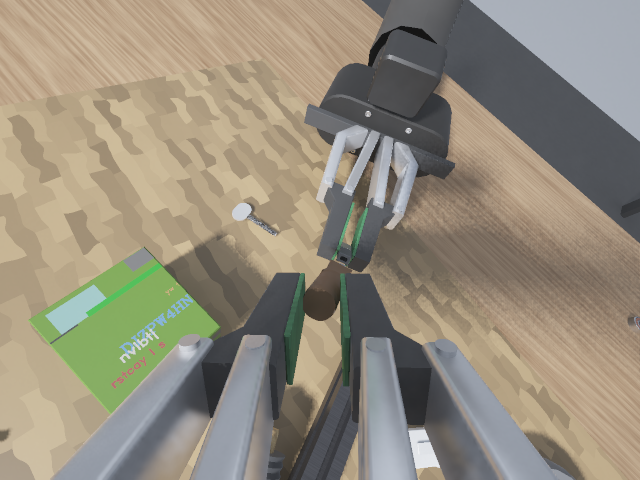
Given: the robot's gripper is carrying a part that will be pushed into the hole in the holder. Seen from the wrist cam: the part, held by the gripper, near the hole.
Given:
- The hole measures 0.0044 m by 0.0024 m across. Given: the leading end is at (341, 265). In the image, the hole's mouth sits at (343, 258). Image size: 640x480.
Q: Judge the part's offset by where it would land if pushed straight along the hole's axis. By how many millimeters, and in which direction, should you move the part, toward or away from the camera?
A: 1.5 mm toward the camera
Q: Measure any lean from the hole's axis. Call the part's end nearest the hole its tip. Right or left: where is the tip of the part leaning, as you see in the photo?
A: right
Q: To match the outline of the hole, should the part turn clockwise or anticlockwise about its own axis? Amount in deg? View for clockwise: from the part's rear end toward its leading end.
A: Hard to tell from this view: somewhere between 27 degrees clockwise and 6 degrees anticlockwise. I'd look again from closer, or from another side.
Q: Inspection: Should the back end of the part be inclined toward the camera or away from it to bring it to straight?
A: The back end should be inclined 4° away from the camera.
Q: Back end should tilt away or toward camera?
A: away
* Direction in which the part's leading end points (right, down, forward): [0.22, -0.16, 0.96]
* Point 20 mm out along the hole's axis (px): (342, 270)
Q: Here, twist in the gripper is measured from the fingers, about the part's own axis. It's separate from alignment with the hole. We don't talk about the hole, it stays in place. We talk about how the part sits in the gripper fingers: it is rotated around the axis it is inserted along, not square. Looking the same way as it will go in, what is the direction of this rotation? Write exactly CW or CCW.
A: CW
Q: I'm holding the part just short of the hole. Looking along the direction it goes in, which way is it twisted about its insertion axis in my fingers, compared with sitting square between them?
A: Clockwise
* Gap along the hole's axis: 7.6 mm
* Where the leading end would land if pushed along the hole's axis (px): (342, 261)
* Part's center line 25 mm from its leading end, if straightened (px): (340, 283)
